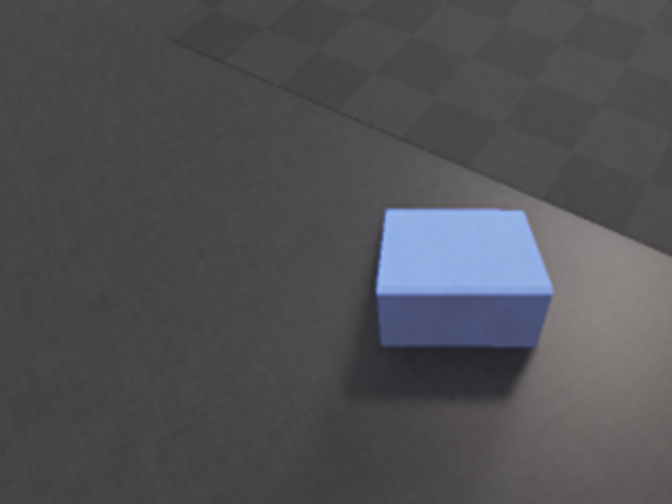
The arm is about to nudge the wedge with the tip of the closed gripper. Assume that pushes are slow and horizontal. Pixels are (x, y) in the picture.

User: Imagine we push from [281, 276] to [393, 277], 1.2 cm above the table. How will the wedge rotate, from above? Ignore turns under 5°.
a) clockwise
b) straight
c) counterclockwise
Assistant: b
